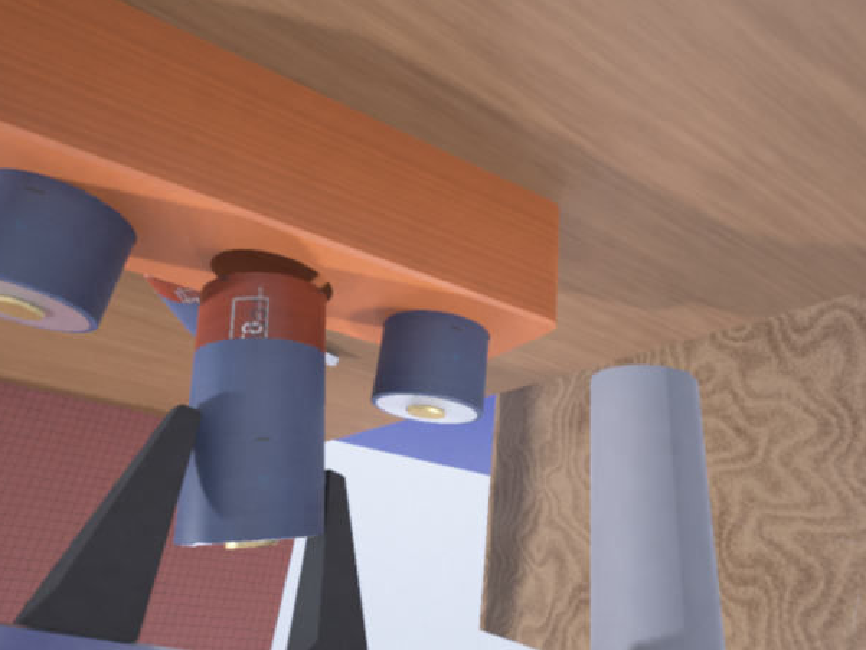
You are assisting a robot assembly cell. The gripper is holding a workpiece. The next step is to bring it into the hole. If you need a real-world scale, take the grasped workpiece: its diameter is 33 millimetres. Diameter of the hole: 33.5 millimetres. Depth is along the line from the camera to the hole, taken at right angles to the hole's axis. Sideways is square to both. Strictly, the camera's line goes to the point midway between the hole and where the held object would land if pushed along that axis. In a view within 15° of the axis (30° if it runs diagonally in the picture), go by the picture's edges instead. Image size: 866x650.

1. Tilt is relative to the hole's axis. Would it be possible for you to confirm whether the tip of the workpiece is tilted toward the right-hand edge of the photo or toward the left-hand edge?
It is tilted toward the left-hand edge.

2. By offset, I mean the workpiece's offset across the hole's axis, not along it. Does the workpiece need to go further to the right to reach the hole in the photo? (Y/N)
Y
